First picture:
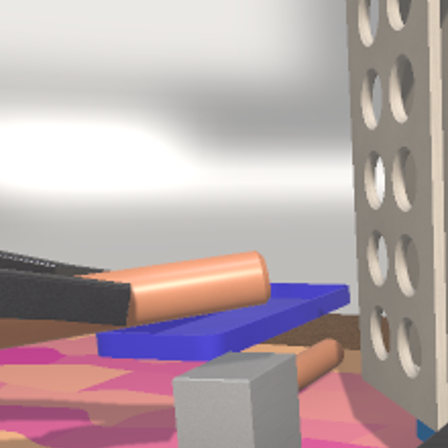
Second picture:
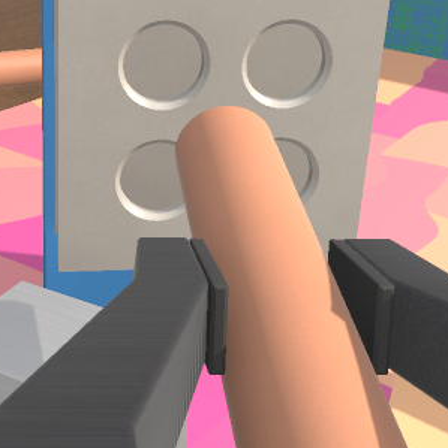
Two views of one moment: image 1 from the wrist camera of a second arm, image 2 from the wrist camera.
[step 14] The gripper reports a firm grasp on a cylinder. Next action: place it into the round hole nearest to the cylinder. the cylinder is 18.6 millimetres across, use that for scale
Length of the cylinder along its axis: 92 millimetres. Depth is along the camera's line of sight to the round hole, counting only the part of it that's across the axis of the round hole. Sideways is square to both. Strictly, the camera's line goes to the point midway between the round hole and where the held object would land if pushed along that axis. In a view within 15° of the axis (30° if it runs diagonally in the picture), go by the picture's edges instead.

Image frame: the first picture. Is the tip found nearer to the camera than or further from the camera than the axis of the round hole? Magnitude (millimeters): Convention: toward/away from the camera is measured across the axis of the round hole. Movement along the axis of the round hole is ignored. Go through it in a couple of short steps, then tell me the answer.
The first picture: tip at [266, 276], round hole at [377, 258]
The second picture: tip at [222, 146], round hole at [164, 66]
Let g be the gap along the axis, d the offset away from the first picture's camera, and s the offset downward in the first picture
s ≈ 4.0 mm
In the first picture it looks 38.4 mm out along the axis: 0.94 g + 0.34 d = 38.4
In the second picture it looks 2.3 mm across the axis (right is positive): -0.92 d - 0.4 s = 2.3
Solving: g = 42.4 mm, d = -4.2 mm
=> nearer, 4.2 mm

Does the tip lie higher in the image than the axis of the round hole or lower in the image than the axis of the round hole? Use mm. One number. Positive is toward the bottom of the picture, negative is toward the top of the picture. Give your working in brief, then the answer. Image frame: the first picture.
Tip at [266, 276], round hole at [377, 258]
Gap along the axis ≈ 42.3 mm
Pushed straight in, it lands at [382, 268]
Its miss has a component of 10.7 px toward the bottom of the picture
Scale that way ≈ 2.66 px/mm
Offset = 10.7 / 2.66 = 4.0 mm
=> 4.0

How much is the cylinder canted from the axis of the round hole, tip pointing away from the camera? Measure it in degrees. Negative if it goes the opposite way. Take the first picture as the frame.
-4

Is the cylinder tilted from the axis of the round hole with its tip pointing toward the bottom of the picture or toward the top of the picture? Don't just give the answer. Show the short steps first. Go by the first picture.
Tip at [266, 276]
30 mm back along its center line: [172, 291]
If it were straight, that would be at [171, 282]
The difference has a component of 8.4 px toward the bottom of the picture
At about 3.07 px/mm, that's 8.4 / 3.07 = 2.7 mm
Its back end leans asin(2.7 / 30) = 5° that way, so its tip points toward the top of the picture
=> up

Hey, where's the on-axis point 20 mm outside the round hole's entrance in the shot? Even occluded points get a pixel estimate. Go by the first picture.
[325, 261]

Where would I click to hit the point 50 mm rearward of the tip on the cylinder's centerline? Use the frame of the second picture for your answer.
[273, 306]

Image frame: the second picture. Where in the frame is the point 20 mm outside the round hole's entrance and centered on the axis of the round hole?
[179, 92]

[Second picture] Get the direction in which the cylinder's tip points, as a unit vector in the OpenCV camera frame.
[-0.02, -0.47, 0.88]

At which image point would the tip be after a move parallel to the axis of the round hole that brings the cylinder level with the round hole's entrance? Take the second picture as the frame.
[183, 80]
